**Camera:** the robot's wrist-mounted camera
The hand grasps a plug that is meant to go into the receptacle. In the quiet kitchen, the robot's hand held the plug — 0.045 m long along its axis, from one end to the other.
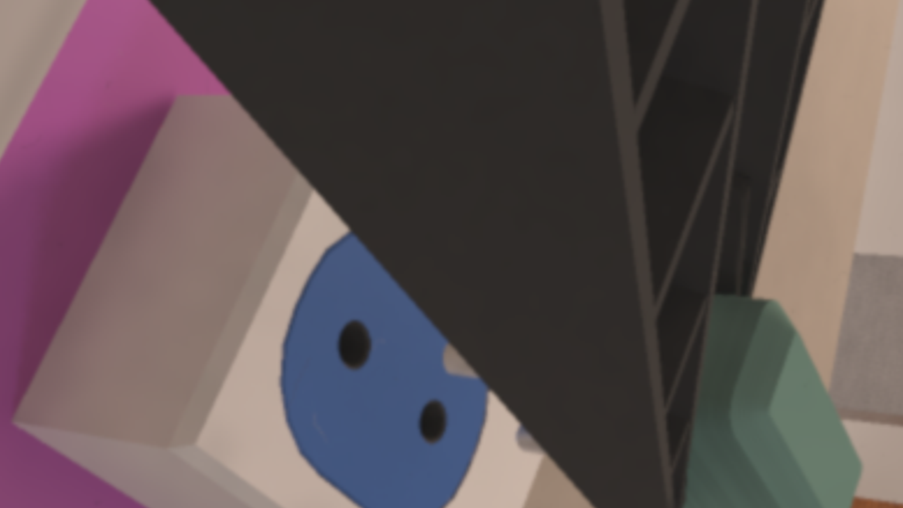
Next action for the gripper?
It's lined up and straight, so guide it straight in.
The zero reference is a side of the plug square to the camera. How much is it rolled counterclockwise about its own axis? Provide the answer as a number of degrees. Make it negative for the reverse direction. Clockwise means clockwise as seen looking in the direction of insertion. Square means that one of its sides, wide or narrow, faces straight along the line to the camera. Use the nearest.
-26
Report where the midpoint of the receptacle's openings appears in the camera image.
(395, 385)
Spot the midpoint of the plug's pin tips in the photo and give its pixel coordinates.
(489, 397)
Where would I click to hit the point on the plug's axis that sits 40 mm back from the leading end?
(781, 436)
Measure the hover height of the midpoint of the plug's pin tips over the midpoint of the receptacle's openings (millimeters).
14.8 mm
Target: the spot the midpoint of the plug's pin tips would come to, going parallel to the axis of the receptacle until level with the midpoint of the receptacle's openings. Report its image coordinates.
(396, 385)
